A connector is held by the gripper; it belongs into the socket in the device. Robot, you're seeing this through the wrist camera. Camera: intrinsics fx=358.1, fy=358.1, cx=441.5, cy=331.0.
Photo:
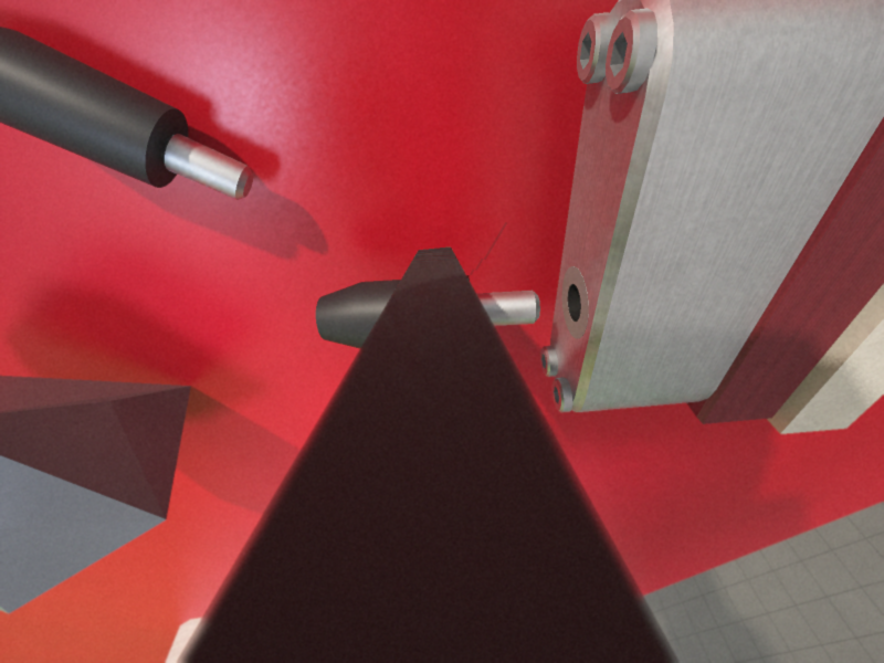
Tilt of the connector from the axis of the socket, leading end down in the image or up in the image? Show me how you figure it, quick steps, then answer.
Leading end at (537, 306)
30 mm back along its center line: (357, 316)
If it were straight, that would be at (356, 324)
The difference has a component of 7.6 px up in the image
At about 5.98 px/mm, that's 7.6 / 5.98 = 1.3 mm
Its rear end leans asin(1.3 / 30) = 2° that way, so its leading end points down in the image
=> Down

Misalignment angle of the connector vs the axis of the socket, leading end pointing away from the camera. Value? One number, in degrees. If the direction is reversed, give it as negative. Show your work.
If it were straight, the connector would be seen about 76° from end-on
It's seen about 78° from end-on
Its rear end leans 78 - 76 = 2° away from the camera, so its leading end points toward the camera
=> -2

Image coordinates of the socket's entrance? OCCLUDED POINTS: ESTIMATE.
(574, 302)

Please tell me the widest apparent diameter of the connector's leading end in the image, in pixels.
23

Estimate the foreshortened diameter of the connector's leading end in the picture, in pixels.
5

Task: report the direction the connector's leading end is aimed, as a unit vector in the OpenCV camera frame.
[1.00, -0.05, -0.06]

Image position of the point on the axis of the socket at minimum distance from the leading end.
(537, 306)

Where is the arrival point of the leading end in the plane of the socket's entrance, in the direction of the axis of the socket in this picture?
(574, 303)

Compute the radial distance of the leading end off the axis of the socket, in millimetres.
0.1
